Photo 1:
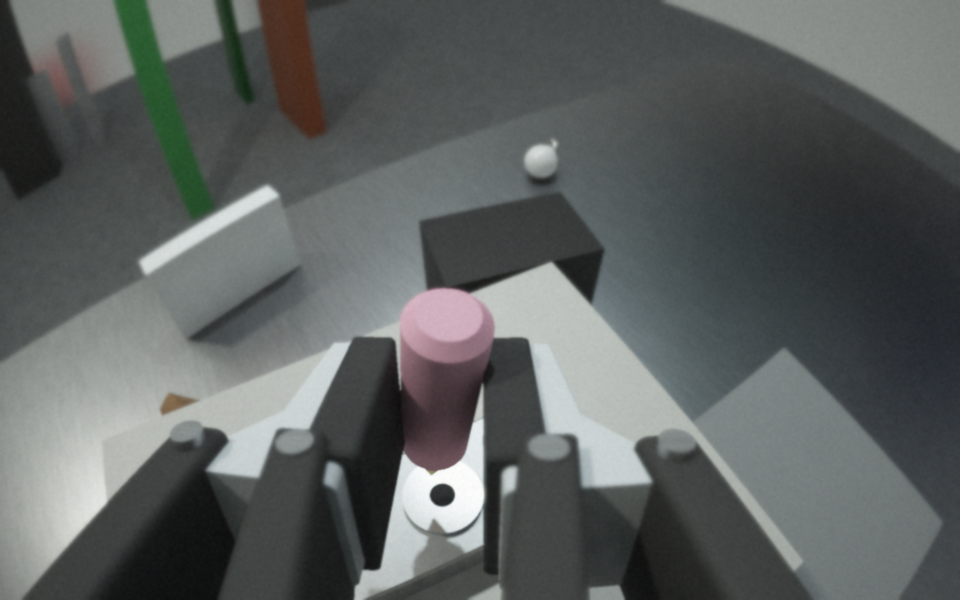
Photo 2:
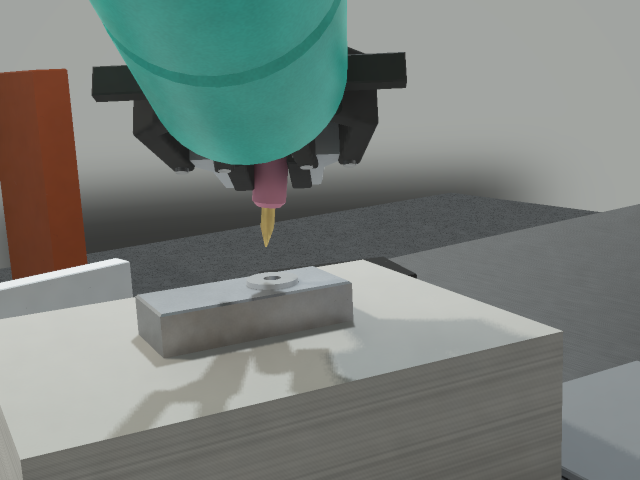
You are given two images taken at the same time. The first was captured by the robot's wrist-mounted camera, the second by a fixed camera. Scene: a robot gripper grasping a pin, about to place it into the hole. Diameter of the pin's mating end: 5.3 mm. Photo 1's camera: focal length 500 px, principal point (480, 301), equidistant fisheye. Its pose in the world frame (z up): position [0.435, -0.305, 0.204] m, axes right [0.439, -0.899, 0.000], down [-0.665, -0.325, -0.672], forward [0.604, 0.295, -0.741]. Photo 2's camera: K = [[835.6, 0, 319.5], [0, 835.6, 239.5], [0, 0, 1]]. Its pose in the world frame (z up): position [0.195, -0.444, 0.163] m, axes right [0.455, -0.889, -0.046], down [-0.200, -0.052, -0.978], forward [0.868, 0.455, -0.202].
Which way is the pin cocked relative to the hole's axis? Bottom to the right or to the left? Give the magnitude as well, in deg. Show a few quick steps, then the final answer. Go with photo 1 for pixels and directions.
Bottom at (431, 474)
50 mm back along its center line: (444, 347)
If it were straight, that would be at (403, 344)
The difference has a component of 39.8 px to the right
At about 6.75 px/mm, that's 39.8 / 6.75 = 5.9 mm
Its back end leans asin(5.9 / 50) = 7° that way, so its bottom points to the left
=> Left, 7°
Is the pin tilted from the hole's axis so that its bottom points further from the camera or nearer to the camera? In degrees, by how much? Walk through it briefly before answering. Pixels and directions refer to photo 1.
Bottom at (431, 474)
50 mm back along its center line: (444, 347)
If it were straight, that would be at (403, 344)
The difference has a component of 9.2 px nearer to the camera
At about 5.36 px/mm, that's 9.2 / 5.36 = 1.7 mm
Its back end leans asin(1.7 / 50) = 2° that way, so its bottom points further from the camera
=> Further, 2°
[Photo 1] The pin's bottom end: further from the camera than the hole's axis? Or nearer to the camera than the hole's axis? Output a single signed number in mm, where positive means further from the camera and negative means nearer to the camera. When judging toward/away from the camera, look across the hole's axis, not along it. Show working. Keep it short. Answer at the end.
Photo 1: bottom at (431, 474), hole at (442, 494)
Photo 2: bottom at (266, 246), hole at (272, 278)
Let g be the gap along the axis, d the offset away from photo 1's camera, and s the offset to the right in photo 1
s ≈ -1.6 mm
In photo 1 it looks 5.2 mm out along the axis: 0.35 g + 0.94 d + 0.02 s = 5.2
In photo 2 it looks 12.4 mm out along the axis: 0.97 g + 0.24 d + 0.03 s = 12.4
Solving: g = 12.6 mm, d = 0.9 mm
=> 0.9
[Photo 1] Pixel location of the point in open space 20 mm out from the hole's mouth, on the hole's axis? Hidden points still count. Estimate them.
(436, 463)
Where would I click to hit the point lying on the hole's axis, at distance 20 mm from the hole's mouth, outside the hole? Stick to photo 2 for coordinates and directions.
(269, 228)
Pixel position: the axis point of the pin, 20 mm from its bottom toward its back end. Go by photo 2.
(269, 196)
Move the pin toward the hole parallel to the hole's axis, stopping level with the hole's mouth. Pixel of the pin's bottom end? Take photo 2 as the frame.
(267, 277)
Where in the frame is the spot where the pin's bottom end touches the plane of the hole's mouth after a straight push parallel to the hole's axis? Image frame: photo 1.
(435, 493)
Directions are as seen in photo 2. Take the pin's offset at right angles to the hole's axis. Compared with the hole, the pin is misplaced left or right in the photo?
Left
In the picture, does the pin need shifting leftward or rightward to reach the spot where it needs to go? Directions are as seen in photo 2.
It needs shifting rightward.
